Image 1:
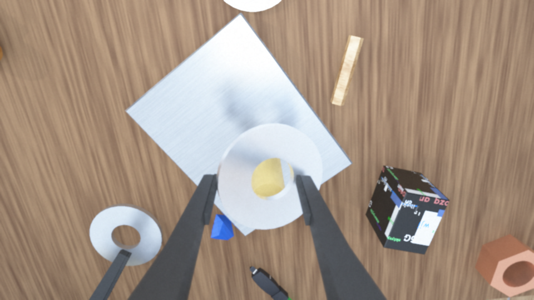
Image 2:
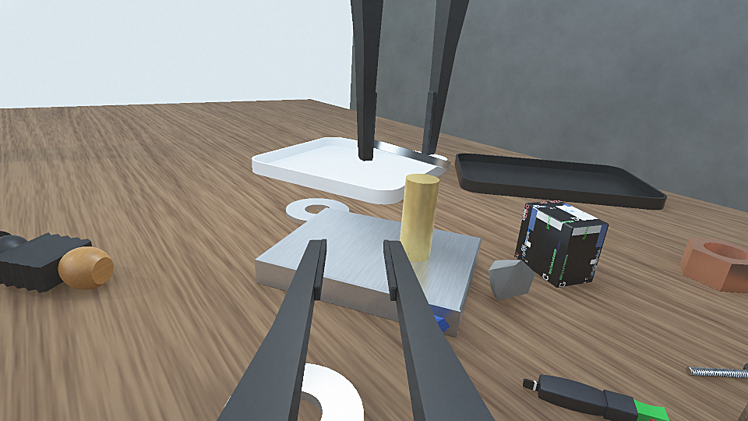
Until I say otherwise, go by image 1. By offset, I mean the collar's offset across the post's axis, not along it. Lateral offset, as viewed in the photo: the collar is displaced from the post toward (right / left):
Right
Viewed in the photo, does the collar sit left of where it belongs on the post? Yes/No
No
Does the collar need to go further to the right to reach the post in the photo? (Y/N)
N
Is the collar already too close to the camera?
Yes
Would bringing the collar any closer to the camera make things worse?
Yes
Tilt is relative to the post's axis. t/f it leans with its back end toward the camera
true
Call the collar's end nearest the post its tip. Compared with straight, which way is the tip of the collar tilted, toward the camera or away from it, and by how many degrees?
Away from the camera, 2°
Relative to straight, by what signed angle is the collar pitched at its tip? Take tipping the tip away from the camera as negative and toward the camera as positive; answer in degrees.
-2°
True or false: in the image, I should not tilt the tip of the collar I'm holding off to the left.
True
